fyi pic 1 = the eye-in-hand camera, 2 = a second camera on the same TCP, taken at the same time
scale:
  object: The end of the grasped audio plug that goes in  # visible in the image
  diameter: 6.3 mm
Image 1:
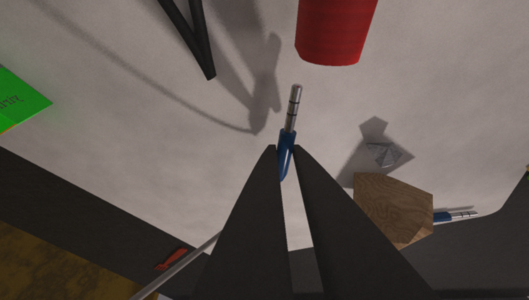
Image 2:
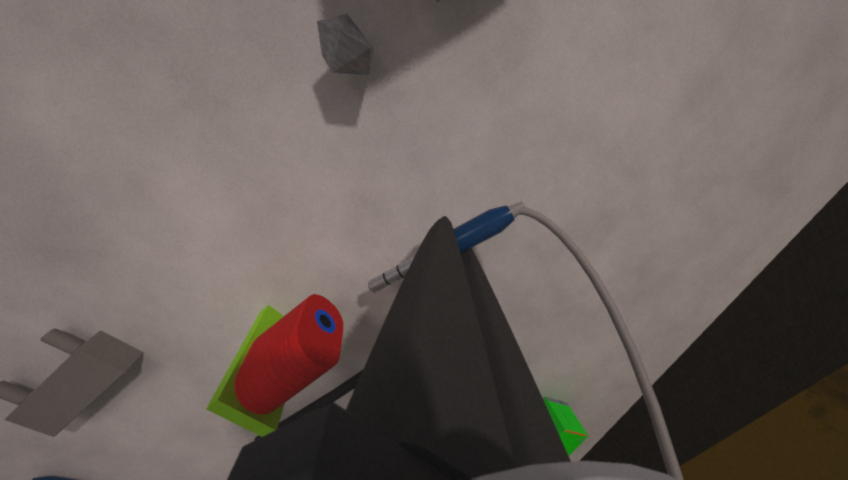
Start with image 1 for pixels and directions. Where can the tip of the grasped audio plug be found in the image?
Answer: [297, 84]
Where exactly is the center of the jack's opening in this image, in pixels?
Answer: [319, 48]
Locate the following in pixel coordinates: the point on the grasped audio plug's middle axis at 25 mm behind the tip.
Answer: [289, 124]
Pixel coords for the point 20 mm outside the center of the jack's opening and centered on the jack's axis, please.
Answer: [311, 91]
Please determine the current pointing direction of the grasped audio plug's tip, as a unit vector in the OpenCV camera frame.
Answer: [0.10, -0.82, -0.56]
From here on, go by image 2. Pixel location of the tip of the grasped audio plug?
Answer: [370, 287]
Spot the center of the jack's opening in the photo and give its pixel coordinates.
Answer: [325, 321]
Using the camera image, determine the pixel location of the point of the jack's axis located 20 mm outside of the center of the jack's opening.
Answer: [360, 294]
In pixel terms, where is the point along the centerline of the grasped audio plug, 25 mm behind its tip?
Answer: [416, 263]
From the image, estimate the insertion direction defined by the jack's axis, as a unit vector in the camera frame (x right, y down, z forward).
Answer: [-0.78, 0.61, 0.14]
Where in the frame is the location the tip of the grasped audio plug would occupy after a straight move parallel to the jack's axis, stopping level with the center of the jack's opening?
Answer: [337, 312]
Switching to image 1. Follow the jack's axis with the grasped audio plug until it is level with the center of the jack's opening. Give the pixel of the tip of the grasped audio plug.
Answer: [302, 42]
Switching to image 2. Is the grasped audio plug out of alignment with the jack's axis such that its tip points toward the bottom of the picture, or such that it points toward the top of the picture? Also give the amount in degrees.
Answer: 9 deg up
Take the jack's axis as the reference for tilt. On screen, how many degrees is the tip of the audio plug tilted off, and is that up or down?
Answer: 9°, up
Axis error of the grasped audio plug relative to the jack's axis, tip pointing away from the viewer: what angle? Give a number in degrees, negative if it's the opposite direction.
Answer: 4
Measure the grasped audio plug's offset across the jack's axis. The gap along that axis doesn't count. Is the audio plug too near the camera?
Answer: No
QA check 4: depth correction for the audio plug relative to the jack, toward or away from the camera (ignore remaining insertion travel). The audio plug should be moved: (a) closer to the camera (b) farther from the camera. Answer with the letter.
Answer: a
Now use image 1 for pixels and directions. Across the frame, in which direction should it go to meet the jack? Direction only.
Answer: right
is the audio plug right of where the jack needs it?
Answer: no
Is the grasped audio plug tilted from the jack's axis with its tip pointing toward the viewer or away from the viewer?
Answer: Away
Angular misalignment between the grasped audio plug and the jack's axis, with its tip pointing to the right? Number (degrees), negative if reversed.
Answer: 4
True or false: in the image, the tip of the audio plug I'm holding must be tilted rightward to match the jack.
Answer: False
